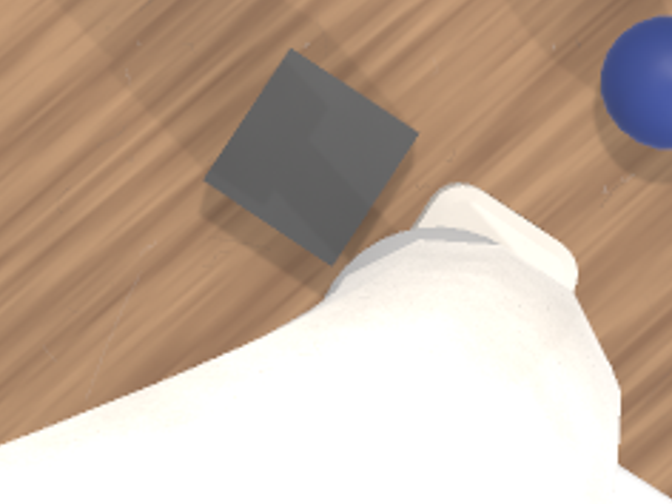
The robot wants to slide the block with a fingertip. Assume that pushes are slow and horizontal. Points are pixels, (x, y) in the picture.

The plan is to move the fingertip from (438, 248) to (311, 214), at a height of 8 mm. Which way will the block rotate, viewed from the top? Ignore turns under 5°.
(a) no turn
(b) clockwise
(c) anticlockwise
b
